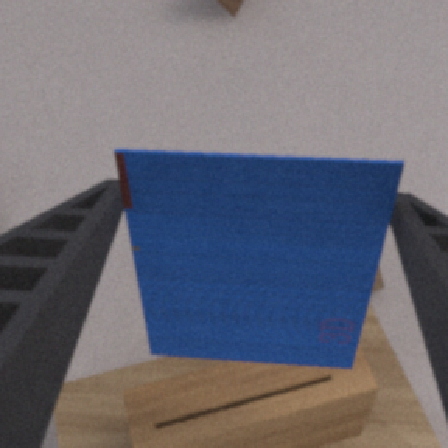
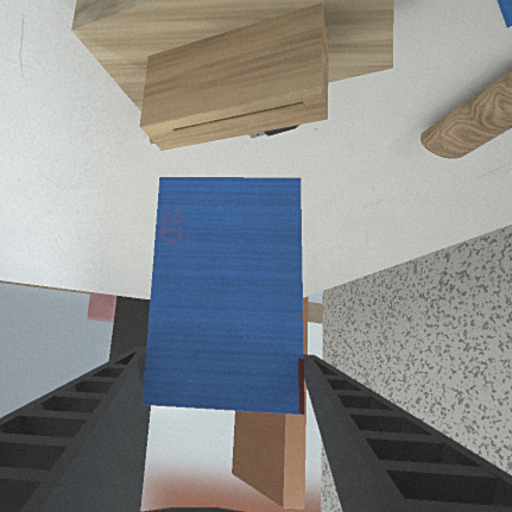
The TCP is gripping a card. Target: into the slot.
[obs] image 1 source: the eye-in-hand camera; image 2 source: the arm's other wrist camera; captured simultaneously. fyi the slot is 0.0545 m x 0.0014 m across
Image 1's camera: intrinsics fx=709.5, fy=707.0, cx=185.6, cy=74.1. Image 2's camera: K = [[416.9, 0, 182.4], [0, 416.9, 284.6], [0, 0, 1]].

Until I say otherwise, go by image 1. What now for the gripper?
Roll the card 20.2° counterclockwise, as seen from its rear end. Then push it straight in.
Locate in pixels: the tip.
(249, 360)
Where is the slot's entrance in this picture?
(245, 400)
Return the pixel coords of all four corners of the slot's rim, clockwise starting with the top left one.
(158, 422), (327, 375), (329, 379), (159, 427)
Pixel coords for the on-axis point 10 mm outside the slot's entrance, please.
(247, 385)
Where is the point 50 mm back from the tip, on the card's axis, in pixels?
(253, 260)
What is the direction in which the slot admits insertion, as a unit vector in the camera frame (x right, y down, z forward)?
[0.01, 0.73, 0.68]
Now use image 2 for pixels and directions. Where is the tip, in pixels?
(229, 177)
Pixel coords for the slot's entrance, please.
(233, 118)
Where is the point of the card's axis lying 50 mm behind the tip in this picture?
(225, 304)
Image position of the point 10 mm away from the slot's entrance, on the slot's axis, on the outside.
(231, 140)
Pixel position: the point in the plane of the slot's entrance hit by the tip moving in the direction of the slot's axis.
(232, 118)
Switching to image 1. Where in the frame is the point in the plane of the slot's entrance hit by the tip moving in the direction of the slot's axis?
(245, 401)
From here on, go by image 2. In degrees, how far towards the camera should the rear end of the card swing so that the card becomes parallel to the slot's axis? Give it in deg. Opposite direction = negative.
-0.8
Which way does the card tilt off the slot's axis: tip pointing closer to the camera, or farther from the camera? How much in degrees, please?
farther, 0.8°
